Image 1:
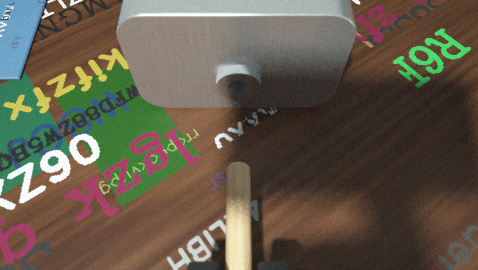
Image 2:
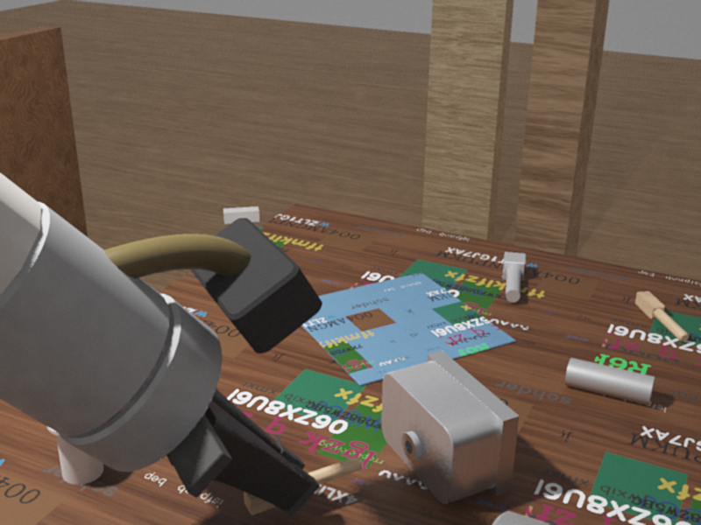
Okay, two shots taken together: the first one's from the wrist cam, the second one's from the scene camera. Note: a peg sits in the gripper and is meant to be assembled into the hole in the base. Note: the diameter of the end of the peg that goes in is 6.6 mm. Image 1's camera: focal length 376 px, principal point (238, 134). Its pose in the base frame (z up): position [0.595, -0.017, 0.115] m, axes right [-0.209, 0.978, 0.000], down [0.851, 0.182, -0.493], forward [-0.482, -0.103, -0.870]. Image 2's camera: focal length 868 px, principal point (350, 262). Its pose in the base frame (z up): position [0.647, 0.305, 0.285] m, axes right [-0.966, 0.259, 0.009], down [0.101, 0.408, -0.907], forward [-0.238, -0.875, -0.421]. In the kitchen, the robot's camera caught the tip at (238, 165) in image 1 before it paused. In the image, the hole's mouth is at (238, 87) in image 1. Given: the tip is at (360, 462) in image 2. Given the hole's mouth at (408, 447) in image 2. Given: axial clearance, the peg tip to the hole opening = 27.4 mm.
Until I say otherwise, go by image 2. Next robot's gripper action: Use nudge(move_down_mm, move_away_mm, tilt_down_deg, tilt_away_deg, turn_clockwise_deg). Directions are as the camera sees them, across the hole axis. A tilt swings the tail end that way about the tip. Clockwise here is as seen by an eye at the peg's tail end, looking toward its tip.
nudge(0.0, -0.1, -2, -1, 0)
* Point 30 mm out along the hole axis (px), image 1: (238, 173)
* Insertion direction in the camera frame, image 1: [0.00, -0.87, 0.49]
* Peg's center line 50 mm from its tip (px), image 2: (265, 495)
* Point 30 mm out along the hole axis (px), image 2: (355, 463)
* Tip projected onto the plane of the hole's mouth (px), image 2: (408, 447)
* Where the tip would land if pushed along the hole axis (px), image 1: (238, 87)
